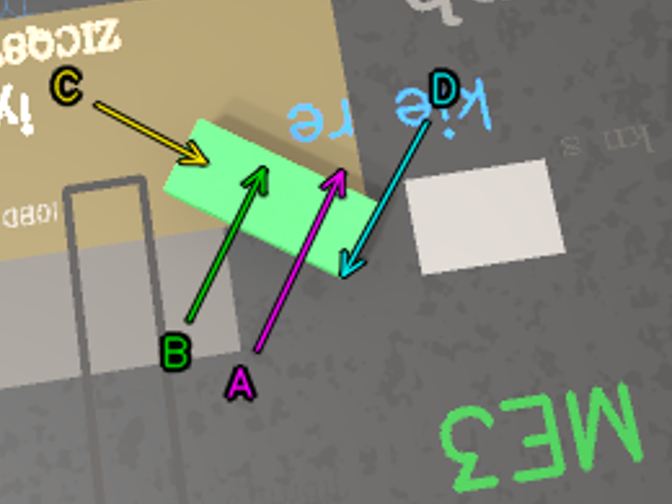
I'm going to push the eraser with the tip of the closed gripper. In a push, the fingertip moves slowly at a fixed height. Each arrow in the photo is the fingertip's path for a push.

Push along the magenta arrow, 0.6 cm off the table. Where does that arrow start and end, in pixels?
From (257, 350) to (341, 172)

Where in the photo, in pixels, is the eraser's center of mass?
(271, 199)

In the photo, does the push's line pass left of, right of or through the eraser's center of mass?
Right of it

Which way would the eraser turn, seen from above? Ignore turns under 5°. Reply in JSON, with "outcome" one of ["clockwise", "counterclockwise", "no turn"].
{"outcome": "counterclockwise"}
